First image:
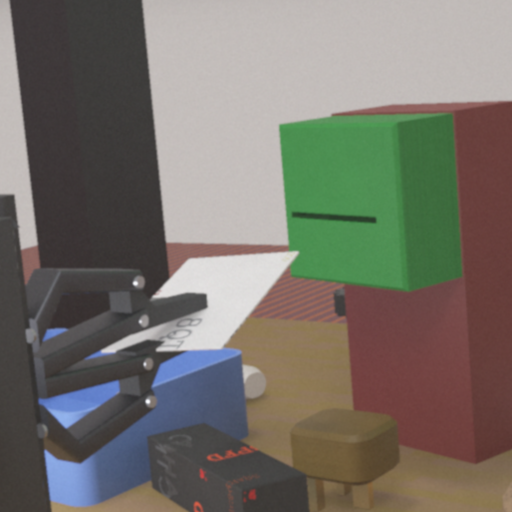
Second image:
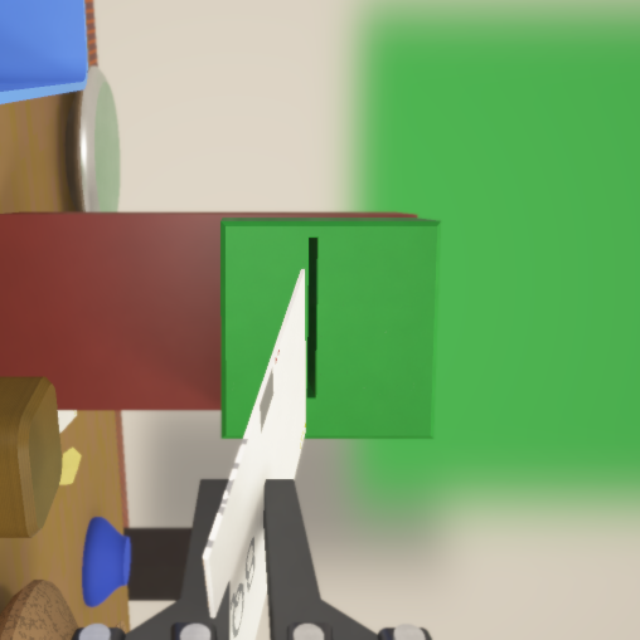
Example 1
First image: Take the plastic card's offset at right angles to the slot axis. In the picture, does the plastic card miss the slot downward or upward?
It misses downward in the picture.
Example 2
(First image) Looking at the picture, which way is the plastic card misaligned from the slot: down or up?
Down
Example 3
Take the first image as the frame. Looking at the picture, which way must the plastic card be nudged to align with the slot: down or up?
Up
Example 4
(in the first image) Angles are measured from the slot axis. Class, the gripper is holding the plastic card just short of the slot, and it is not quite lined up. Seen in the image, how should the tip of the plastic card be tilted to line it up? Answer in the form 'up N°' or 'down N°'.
down 19°
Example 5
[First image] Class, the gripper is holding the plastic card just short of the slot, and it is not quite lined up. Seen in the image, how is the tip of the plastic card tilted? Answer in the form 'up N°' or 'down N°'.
up 19°
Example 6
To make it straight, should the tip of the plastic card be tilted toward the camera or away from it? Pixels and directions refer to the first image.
The tip should be tilted 22° toward the camera.
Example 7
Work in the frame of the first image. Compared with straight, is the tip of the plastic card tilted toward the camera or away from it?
The tip is tilted 22° away from the camera.
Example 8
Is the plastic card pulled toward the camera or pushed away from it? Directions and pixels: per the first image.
pushed
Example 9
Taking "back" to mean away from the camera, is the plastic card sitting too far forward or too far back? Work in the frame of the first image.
too far back
